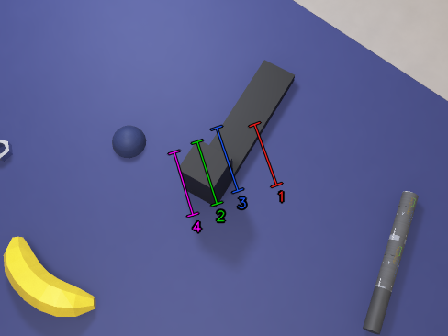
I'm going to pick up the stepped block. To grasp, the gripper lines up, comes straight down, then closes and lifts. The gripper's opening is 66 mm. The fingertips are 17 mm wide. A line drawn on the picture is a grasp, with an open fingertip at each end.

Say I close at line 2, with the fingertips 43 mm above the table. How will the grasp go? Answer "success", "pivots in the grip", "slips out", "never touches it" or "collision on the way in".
success
